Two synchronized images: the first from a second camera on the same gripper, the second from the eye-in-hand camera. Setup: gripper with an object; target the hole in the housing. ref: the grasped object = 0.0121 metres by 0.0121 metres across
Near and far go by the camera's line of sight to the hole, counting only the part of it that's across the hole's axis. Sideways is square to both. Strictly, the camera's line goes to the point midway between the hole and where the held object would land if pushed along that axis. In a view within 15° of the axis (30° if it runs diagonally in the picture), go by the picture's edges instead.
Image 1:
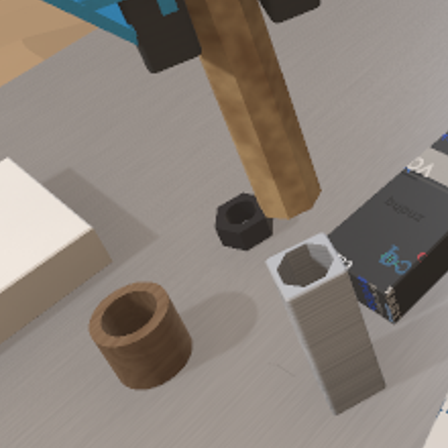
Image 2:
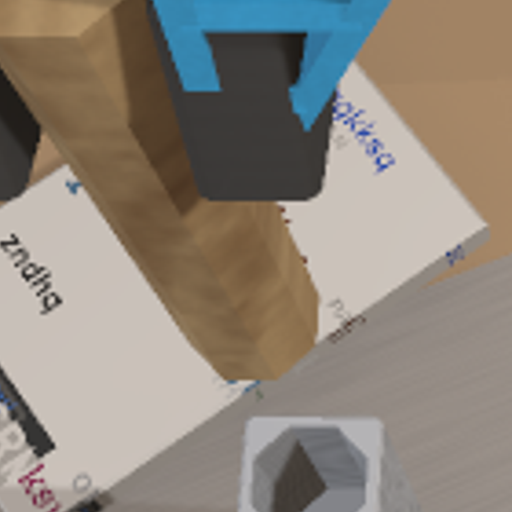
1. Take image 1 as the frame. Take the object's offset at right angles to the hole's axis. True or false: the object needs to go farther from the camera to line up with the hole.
True

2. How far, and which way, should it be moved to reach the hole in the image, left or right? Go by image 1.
2.0 mm left
